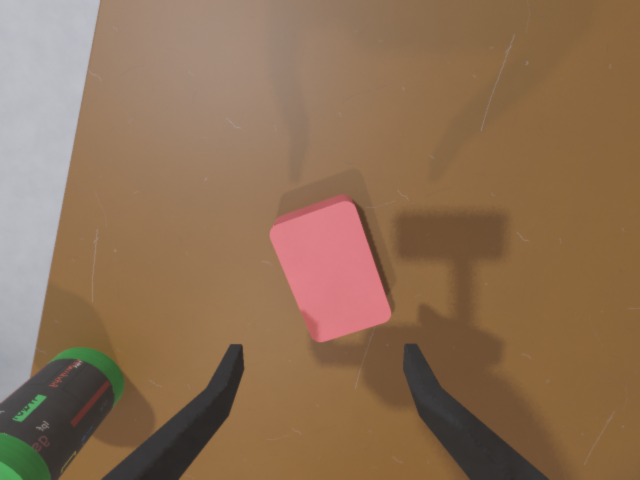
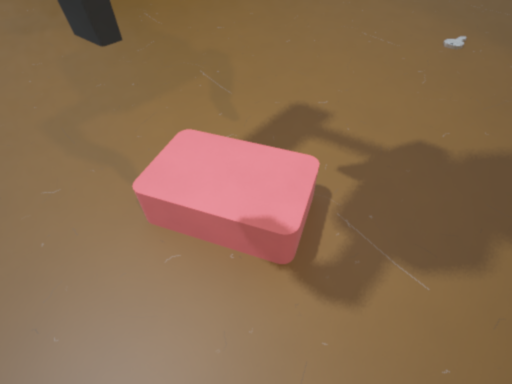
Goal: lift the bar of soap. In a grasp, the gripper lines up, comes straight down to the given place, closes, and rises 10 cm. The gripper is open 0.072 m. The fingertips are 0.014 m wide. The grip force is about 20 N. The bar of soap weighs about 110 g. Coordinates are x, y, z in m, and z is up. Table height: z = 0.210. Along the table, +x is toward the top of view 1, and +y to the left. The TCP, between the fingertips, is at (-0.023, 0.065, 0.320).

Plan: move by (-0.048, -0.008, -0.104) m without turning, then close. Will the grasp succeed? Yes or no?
No
